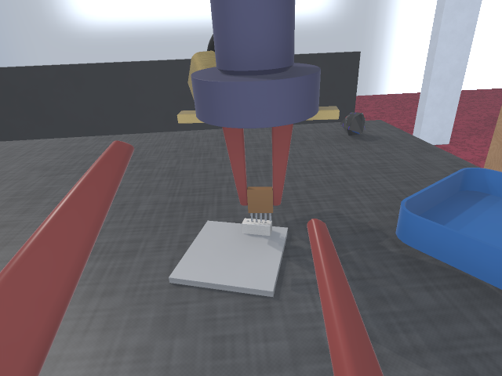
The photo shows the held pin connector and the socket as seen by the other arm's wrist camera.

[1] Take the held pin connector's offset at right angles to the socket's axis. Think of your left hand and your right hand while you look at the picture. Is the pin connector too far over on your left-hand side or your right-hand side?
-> It's too far over on the right-hand side.
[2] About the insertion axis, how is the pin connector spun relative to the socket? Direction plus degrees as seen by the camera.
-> CCW 8.8°
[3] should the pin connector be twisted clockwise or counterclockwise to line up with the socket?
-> clockwise
